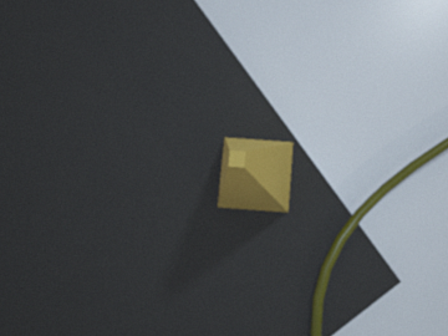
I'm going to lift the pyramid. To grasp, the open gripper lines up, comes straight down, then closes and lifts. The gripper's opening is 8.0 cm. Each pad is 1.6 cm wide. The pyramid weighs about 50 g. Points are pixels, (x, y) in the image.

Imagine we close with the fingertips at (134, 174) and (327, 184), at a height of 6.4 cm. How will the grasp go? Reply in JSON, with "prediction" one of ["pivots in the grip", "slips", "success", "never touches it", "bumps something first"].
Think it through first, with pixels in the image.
Way in: clear.
The fingers overlap it by 2.0 cm from their tips.
Width at the pads: 1.3 cm
Once gripped, the pads press on it about 10° from head-on.
Weight: about 50 g
Center of mass: (252, 171), 0.3 cm horizontally from the middle of where it's gripped
The pads can hold that.
Answer: {"prediction": "success"}
